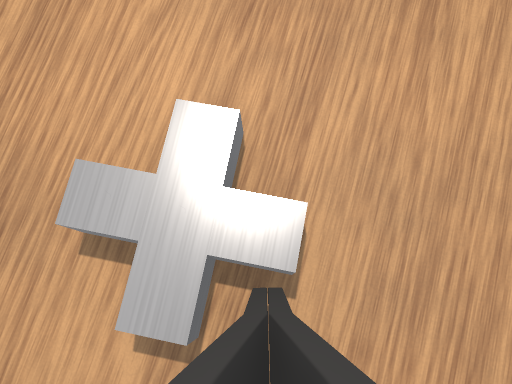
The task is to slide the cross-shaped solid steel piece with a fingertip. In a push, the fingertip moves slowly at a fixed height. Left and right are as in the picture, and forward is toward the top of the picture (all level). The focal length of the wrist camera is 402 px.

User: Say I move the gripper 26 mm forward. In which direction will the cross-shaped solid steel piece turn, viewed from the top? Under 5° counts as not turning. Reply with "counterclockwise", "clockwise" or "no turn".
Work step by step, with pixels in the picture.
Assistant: The push goes from (268, 323) to (266, 236).
In the picture, it goes mostly up.
The center of mass is at (187, 218).
The push's line passes right of the center of mass.
Pushing up, right of the center of mass, turns it counterclockwise.
Answer: counterclockwise
